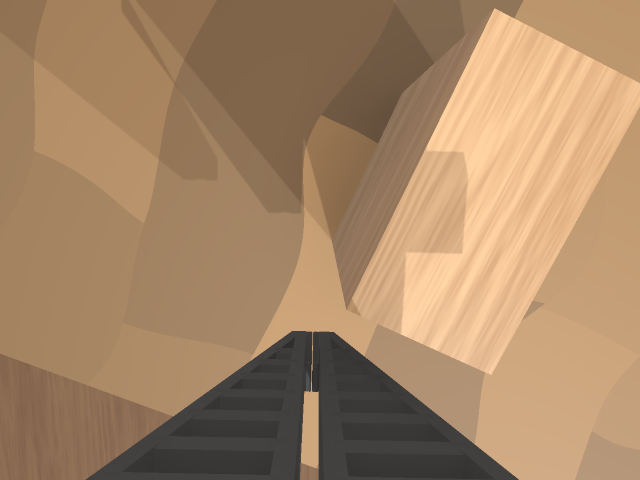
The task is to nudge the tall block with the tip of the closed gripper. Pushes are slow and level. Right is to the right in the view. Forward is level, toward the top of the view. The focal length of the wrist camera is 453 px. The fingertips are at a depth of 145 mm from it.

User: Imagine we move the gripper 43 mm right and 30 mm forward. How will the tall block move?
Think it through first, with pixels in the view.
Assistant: The push goes from (312, 344) to (450, 250).
In the view, it goes mostly right.
The center of mass is at (433, 192).
The push's line passes below the center of mass.
Pushing right, below the center of mass, turns it counterclockwise.
Answer: It slides, and turns counterclockwise by about 35° (seen from above).
